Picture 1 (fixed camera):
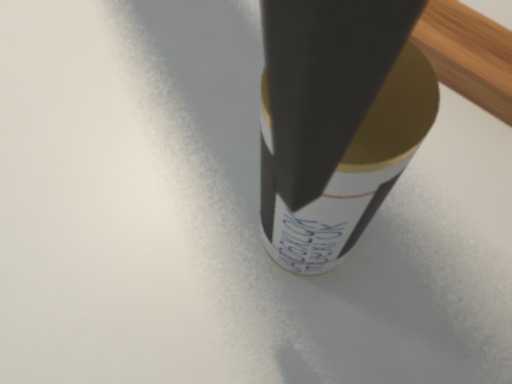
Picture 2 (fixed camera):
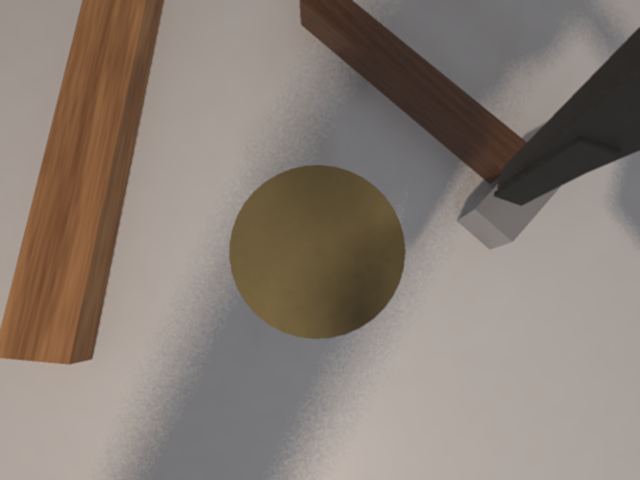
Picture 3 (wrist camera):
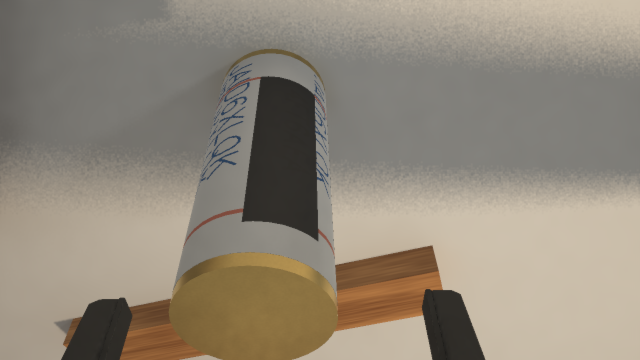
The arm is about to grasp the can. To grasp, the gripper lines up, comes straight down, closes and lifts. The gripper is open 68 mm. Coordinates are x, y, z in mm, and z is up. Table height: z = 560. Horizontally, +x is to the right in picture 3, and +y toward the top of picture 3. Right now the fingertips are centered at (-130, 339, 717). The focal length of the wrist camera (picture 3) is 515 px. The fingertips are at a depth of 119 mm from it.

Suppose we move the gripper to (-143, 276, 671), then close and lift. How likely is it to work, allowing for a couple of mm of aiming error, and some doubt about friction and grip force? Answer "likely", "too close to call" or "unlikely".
unlikely

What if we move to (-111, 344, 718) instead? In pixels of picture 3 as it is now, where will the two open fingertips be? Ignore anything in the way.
(205, 293) and (509, 285)

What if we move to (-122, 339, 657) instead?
(201, 148) and (414, 143)
